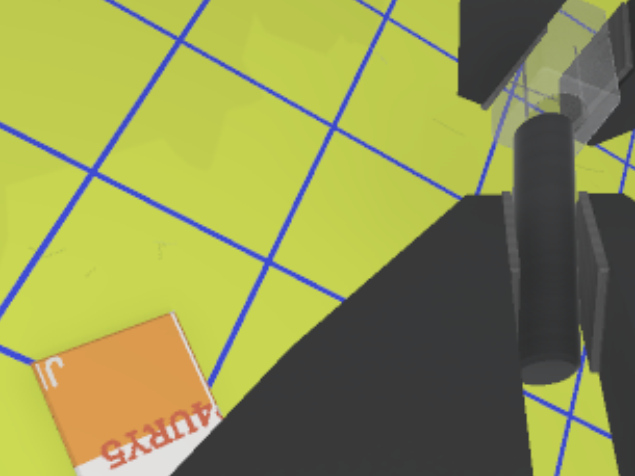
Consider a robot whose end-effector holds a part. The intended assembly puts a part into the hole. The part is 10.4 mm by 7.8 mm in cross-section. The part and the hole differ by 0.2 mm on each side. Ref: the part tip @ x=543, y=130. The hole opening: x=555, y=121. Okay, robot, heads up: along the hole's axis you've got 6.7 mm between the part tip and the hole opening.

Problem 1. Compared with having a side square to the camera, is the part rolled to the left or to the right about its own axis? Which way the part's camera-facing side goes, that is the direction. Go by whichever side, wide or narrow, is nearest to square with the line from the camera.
right

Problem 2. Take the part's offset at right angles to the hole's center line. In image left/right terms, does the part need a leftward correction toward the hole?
No

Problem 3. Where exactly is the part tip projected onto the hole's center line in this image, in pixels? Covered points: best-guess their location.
x=558, y=151

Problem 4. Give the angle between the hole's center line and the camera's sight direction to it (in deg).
42°

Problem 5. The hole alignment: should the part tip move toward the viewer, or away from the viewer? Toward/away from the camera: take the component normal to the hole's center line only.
away

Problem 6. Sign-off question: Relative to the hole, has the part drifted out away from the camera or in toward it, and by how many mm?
In toward the camera, 4.5 mm

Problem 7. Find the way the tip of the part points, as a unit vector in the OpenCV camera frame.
[0.05, -0.86, 0.51]

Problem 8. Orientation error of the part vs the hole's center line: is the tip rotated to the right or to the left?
right

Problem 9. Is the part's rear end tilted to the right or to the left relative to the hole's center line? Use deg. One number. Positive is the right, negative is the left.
-3

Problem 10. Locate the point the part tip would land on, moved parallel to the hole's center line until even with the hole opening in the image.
x=540, y=100

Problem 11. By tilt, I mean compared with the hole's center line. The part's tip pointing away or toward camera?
toward

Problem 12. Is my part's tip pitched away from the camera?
No.

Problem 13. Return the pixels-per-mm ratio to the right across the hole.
6.7

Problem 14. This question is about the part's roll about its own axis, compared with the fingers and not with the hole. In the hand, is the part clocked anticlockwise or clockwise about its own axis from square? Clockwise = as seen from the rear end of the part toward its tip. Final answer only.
clockwise
